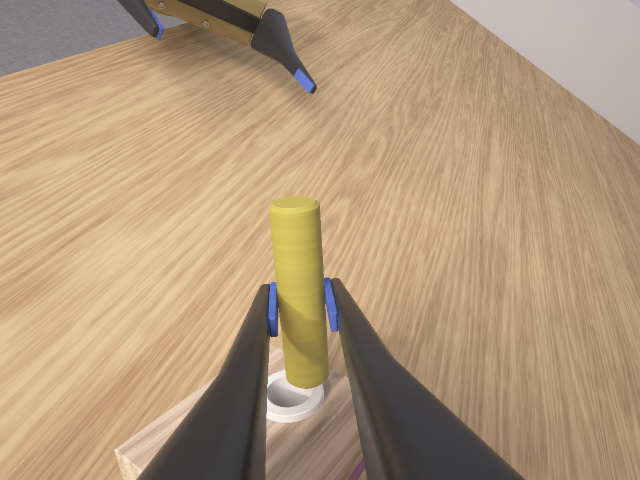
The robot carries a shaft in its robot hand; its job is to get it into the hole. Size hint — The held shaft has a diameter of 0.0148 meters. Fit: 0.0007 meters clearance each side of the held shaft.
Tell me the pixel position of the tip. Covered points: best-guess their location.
(307, 376)
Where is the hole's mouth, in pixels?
(289, 390)
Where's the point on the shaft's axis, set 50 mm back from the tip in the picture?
(296, 239)
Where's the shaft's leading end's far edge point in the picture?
(306, 364)
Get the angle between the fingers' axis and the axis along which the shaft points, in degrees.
90°
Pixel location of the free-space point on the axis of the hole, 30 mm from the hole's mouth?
(282, 316)
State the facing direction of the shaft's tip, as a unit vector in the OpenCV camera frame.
[0.05, 0.92, 0.38]
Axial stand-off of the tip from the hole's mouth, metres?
0.0066 m
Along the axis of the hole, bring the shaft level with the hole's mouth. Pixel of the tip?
(309, 391)
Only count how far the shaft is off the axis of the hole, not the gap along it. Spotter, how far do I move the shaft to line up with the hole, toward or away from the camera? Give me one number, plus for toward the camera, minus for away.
-1.8 mm
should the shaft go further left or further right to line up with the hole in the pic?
further left
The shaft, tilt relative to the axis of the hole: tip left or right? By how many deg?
0°
